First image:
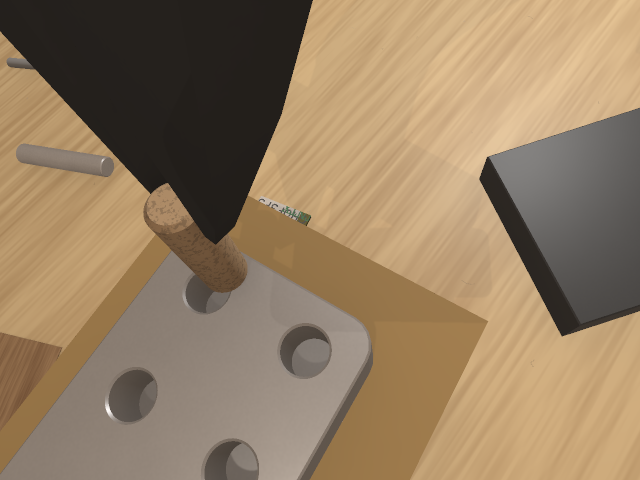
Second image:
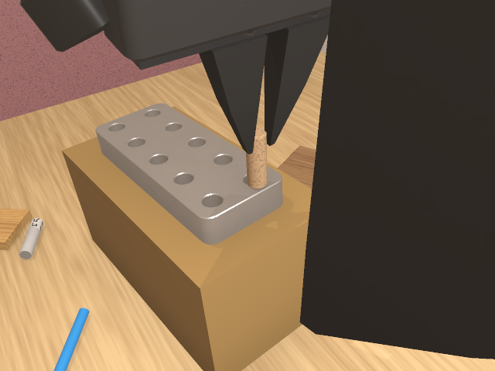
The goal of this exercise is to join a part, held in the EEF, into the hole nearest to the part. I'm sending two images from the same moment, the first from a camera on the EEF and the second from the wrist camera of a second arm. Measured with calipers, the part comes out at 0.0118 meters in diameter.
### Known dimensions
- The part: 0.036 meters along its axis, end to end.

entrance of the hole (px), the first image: (207, 289)
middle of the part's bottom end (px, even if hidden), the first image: (226, 272)
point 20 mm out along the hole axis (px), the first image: (175, 262)
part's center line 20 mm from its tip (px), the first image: (199, 239)
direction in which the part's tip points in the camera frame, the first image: [0.11, 0.44, 0.89]
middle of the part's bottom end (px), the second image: (257, 184)
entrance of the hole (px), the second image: (253, 178)
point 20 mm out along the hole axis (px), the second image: (251, 150)
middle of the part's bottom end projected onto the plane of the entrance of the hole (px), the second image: (257, 184)
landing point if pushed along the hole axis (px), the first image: (227, 273)
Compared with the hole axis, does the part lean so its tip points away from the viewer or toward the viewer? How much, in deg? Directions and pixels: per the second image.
1 deg away
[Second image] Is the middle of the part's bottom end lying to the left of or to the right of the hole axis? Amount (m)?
0.0022 m right
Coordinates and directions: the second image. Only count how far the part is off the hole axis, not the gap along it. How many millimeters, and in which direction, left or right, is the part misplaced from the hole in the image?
2.2 mm, right
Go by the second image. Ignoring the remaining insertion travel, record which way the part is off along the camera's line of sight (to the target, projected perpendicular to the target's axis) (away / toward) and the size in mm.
Toward, 6.2 mm
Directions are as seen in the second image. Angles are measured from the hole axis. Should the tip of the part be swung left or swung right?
It should be swung right.
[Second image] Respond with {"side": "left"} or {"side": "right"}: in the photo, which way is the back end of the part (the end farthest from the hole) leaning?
{"side": "right"}
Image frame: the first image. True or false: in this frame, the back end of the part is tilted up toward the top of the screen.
True
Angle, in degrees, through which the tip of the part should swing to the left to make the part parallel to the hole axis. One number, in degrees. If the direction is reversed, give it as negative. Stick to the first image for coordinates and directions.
-1
